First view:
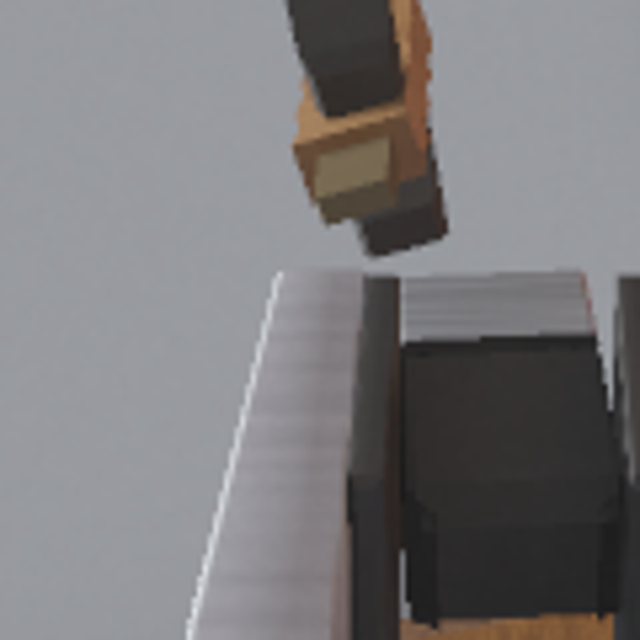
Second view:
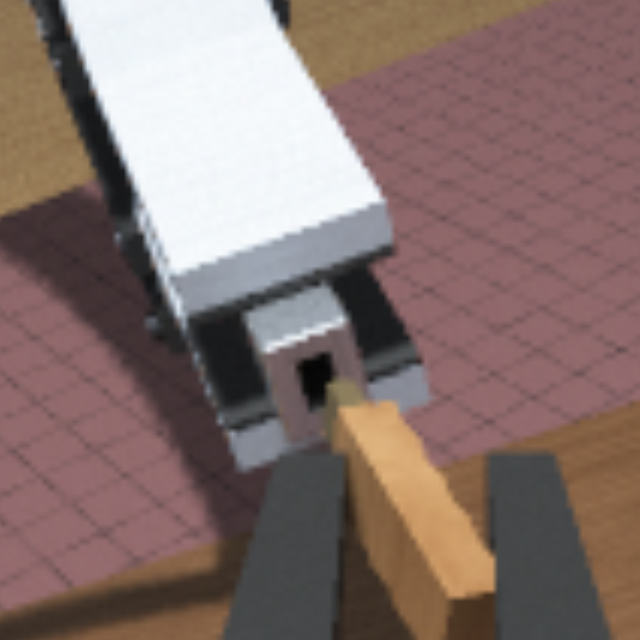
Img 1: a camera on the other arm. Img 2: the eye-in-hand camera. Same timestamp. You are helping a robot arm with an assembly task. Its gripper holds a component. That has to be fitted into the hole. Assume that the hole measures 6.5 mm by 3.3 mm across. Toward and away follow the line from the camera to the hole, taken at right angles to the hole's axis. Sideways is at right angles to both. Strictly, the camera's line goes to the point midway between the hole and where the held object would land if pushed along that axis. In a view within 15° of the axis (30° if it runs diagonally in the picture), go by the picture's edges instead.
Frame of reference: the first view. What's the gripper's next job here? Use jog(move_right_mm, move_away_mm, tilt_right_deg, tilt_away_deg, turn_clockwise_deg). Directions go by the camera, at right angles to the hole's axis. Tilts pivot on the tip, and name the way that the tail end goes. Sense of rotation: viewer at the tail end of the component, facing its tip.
jog(8.8, 1.4, -4, -3, -17)
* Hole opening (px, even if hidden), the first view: x=490, y=333
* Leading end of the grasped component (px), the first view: x=355, y=202
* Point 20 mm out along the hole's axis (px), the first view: x=471, y=179
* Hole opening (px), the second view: x=319, y=383
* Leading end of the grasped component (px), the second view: x=336, y=403
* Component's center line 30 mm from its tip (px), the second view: x=462, y=614
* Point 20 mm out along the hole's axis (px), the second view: x=377, y=493
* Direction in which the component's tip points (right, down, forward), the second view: [-0.37, -0.55, 0.75]
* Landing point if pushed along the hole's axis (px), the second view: x=291, y=319
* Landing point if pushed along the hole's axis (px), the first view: x=359, y=328
